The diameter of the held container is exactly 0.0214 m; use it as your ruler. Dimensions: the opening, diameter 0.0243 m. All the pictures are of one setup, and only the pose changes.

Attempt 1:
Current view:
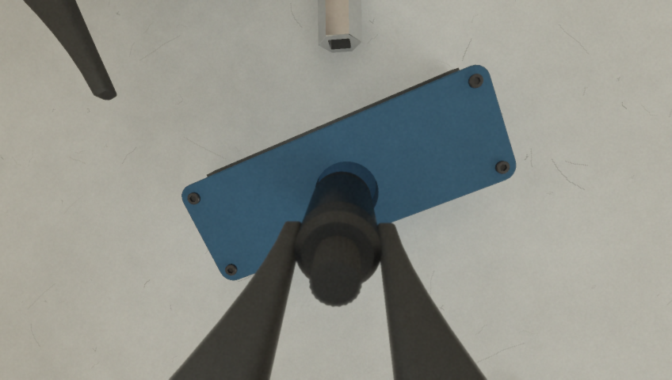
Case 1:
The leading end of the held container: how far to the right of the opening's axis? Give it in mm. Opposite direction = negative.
-2
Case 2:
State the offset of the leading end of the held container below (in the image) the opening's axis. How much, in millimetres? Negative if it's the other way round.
1
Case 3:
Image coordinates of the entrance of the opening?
[346, 193]
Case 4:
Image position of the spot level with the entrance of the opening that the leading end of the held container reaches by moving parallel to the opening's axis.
[342, 195]

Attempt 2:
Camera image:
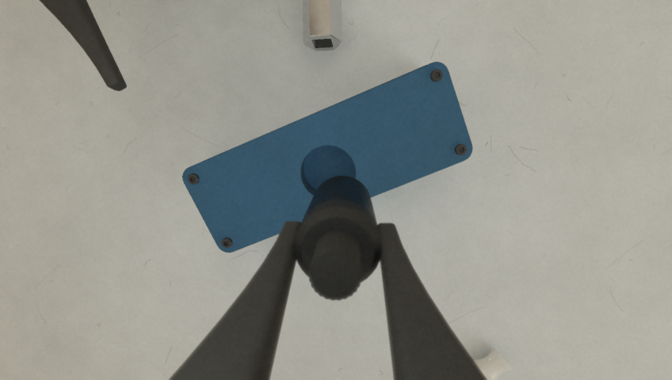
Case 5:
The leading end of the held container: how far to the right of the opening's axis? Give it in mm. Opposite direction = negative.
6
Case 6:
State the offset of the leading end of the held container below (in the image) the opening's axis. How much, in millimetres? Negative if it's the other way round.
7
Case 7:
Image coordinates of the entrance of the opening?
[328, 173]
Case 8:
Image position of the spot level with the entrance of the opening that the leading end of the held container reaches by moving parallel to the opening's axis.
[341, 188]

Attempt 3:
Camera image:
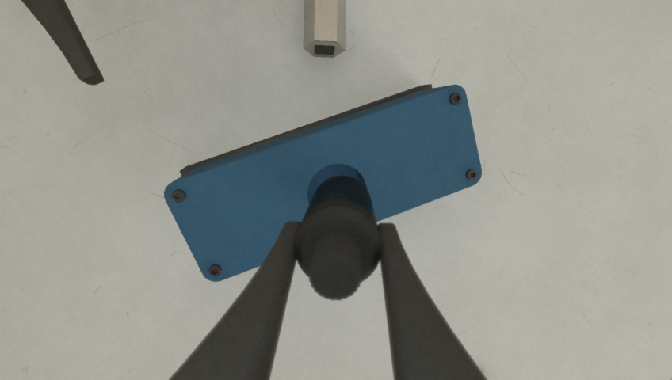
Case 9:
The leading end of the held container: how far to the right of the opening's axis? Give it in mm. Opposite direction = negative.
0
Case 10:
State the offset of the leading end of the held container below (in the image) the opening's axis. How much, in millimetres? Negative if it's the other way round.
1
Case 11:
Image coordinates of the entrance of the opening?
[337, 193]
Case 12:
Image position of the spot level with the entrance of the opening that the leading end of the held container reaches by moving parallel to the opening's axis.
[337, 196]
